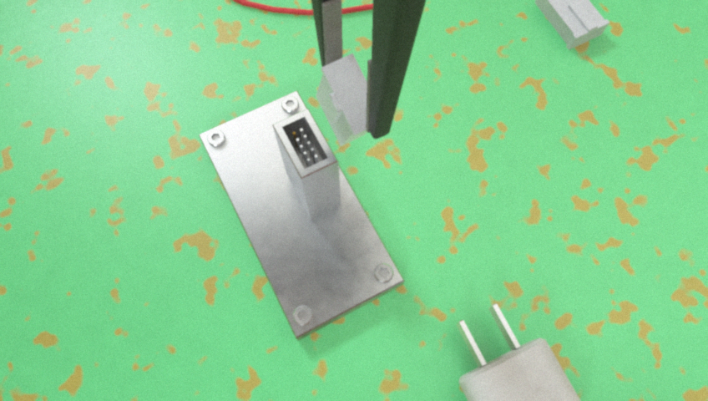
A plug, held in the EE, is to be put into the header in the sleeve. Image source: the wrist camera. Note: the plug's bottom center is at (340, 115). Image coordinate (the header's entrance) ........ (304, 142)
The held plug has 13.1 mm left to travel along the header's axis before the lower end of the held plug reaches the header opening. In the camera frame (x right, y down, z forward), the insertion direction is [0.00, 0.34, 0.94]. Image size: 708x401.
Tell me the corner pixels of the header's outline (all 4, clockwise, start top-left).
(281, 126), (304, 116), (328, 157), (304, 169)
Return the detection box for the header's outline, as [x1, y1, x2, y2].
[281, 116, 328, 169]
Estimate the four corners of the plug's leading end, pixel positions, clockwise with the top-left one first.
(315, 96), (339, 85), (364, 135), (340, 146)
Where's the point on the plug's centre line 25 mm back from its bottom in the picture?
(352, 96)
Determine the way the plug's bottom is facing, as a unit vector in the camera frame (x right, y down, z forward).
[-0.14, 0.03, 0.99]
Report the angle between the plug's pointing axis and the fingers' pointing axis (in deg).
34 degrees
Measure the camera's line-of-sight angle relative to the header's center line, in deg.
27 degrees
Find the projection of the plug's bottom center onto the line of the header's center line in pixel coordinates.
(300, 121)
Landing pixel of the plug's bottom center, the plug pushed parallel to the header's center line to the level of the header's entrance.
(341, 137)
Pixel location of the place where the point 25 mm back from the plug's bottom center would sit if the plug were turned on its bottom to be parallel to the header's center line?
(337, 63)
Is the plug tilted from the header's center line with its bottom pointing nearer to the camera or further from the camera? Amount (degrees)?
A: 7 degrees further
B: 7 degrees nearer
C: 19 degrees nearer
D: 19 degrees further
D
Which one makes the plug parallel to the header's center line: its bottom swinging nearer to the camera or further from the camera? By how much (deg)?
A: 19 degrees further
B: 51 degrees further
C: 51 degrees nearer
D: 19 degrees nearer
D
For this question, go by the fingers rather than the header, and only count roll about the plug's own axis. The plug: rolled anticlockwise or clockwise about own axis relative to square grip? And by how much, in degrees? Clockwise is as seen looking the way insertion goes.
clockwise, 2 degrees
